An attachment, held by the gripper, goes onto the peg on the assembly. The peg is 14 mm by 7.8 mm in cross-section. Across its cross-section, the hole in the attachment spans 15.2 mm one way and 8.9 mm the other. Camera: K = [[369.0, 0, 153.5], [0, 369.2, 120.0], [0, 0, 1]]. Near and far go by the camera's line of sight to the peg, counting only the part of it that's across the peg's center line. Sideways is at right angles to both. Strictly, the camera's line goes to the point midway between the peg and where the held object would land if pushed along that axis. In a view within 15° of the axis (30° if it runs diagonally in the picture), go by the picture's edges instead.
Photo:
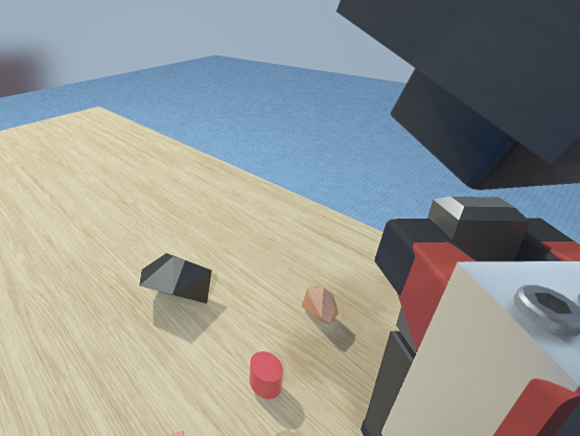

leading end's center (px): (494,144)
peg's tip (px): (481,201)
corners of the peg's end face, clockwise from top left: (450,196), (498,197), (514,207), (464,206)
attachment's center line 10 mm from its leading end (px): (546,79)
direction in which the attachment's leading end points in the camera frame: [-0.06, 0.80, 0.60]
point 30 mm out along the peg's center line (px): (531,59)
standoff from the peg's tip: 23 mm
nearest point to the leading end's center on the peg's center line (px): (518,97)
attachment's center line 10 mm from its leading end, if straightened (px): (519,70)
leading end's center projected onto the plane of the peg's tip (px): (448,279)
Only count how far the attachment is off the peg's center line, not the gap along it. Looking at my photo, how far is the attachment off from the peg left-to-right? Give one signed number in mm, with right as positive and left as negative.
-1 mm
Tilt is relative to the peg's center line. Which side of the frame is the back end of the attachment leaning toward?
Right
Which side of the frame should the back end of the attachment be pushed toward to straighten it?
Left
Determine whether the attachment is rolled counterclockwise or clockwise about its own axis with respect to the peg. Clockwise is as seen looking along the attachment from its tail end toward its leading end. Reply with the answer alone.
counterclockwise
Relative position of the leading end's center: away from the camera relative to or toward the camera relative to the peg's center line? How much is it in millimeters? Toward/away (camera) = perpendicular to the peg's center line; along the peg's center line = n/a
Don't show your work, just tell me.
toward, 32 mm
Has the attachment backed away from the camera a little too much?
No
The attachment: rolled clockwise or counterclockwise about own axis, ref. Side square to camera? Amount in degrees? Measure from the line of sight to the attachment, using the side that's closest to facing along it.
clockwise, 30.4°
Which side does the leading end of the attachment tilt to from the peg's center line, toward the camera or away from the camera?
away
